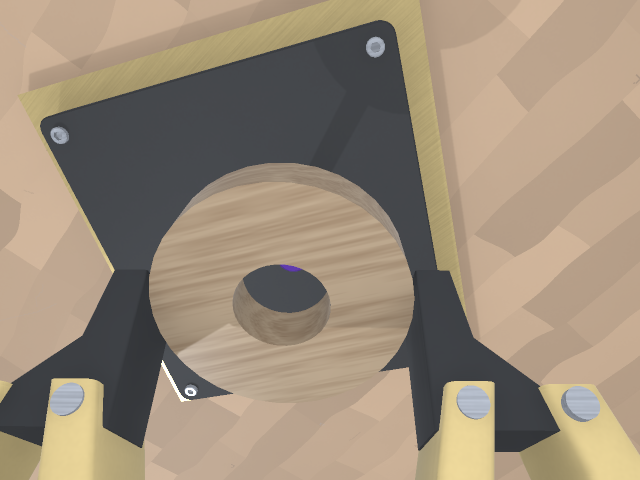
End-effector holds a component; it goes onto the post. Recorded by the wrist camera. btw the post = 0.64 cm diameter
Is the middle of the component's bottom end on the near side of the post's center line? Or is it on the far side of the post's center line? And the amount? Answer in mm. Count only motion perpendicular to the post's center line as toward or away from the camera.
3 mm to the far side

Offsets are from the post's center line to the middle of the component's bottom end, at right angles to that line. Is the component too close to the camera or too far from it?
Too far
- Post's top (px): [292, 259]
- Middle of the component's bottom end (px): [286, 276]
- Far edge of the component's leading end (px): [264, 364]
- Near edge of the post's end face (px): [295, 247]
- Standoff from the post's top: 1 mm
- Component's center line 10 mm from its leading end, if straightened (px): [279, 305]
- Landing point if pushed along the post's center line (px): [287, 273]
